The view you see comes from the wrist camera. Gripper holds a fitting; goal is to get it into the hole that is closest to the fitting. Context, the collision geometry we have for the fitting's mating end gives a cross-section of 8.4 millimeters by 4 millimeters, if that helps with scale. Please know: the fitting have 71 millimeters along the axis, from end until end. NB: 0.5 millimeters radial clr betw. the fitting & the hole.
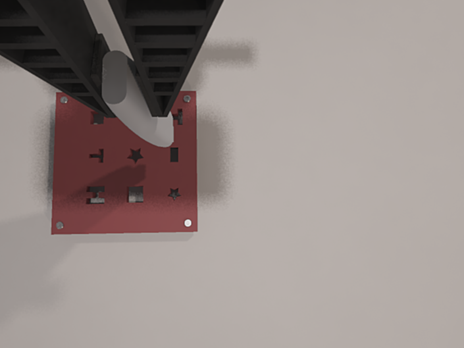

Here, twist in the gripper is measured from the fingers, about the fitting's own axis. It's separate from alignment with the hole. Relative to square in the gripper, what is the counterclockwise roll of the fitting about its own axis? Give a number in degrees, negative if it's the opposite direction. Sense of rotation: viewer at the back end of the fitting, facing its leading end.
0
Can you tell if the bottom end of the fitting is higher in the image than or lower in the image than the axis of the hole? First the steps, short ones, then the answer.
Leading end at [169, 134], hole at [174, 154]
Gap along the axis ≈ 27.9 mm
Pushed straight in, it lands at [176, 145]
Its miss has a component of 8.8 px up in the image
Scale that way ≈ 1.59 px/mm
Offset = 8.8 / 1.59 = 5.5 mm
Final answer: higher
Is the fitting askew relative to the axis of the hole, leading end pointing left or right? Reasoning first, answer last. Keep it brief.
Leading end at [169, 134]
50 mm back along its center line: [137, 101]
If it were straight, that would be at [150, 101]
The difference has a component of 12.9 px left
At about 2.66 px/mm, that's 12.9 / 2.66 = 4.8 mm
Its back end leans asin(4.8 / 50) = 6° that way, so its leading end points right
Final answer: right
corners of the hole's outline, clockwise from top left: [170, 147], [178, 147], [178, 162], [170, 162]
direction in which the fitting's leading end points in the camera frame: [0.08, 0.11, 0.99]
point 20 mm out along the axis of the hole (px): [169, 148]
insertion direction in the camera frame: [-0.02, 0.10, 0.99]
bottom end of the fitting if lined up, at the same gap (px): [167, 144]
